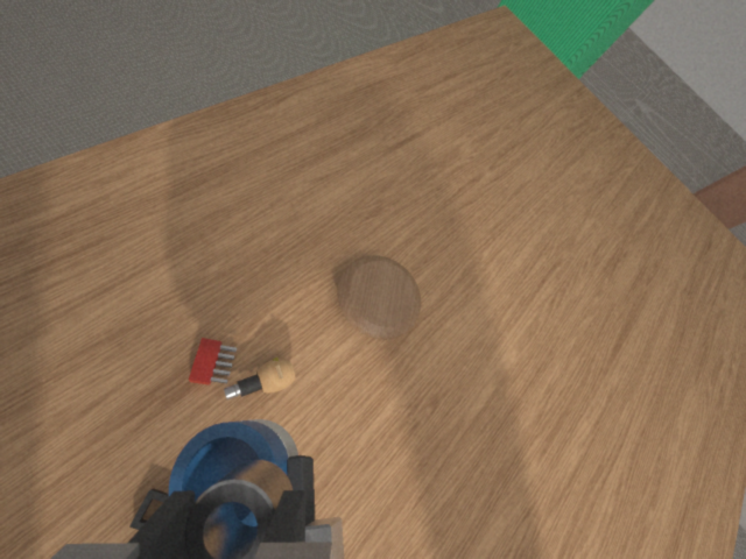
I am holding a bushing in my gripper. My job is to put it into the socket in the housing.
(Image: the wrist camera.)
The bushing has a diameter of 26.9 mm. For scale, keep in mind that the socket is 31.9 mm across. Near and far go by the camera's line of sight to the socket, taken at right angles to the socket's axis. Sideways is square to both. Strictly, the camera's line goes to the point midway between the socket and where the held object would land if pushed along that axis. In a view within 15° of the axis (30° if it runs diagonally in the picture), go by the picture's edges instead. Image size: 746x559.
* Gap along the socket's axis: 11.2 mm
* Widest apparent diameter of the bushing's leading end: 86 px
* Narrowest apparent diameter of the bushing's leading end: 75 px
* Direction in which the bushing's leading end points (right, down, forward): [-0.01, 0.22, 0.97]
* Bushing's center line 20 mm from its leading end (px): (234, 526)
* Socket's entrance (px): (222, 481)
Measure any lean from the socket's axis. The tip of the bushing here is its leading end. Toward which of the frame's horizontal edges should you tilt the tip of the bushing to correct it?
Toward the bottom edge
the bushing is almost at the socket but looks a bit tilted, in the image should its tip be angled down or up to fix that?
its tip should be angled down.
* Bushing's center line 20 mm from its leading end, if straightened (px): (230, 517)
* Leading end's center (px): (255, 501)
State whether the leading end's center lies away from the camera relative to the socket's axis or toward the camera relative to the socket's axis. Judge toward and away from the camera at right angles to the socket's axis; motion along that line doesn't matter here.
Toward
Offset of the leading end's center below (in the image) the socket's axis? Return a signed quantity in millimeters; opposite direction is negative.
+11.5
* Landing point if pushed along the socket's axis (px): (266, 494)
